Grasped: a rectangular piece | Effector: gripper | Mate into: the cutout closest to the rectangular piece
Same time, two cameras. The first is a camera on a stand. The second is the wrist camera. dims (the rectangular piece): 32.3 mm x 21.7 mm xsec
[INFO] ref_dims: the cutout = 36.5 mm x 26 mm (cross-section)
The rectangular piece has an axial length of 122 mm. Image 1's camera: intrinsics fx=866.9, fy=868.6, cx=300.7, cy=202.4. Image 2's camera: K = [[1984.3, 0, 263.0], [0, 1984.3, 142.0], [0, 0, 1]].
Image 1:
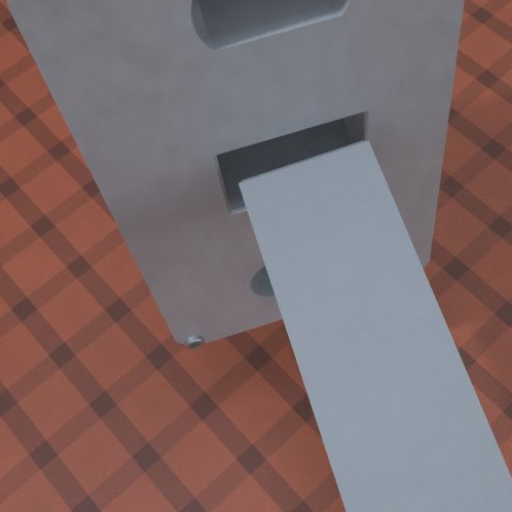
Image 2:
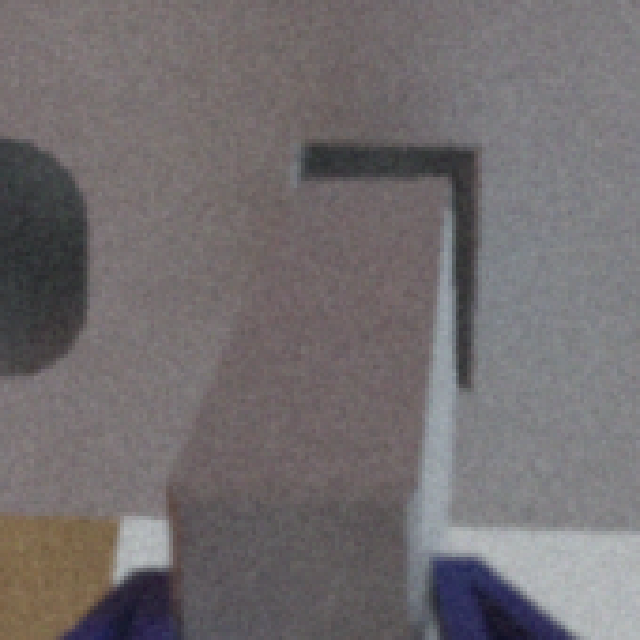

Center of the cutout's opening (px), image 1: (295, 165)
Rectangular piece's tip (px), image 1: (306, 179)
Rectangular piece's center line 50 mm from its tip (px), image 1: (376, 367)
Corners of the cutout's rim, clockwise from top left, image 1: (217, 156), (365, 113), (365, 173), (232, 213)
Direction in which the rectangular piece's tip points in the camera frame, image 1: [-0.30, -0.83, 0.46]
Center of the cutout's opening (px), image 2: (384, 268)
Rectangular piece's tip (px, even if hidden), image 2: (378, 284)
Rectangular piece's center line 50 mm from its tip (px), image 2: (355, 395)
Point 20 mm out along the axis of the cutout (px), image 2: (385, 305)
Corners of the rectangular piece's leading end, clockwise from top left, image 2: (308, 186), (442, 183), (446, 382), (315, 382)
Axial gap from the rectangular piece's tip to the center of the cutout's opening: 4.3 mm
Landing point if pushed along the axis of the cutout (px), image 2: (378, 277)
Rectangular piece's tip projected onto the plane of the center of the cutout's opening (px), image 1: (301, 166)

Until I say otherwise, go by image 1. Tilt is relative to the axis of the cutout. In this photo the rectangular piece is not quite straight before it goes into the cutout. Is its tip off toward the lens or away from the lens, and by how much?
Toward the lens, 3°

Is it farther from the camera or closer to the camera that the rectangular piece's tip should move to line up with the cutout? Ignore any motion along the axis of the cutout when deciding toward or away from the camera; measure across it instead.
Closer

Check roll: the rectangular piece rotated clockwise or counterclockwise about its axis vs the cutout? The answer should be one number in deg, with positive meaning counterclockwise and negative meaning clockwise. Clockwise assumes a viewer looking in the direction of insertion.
3
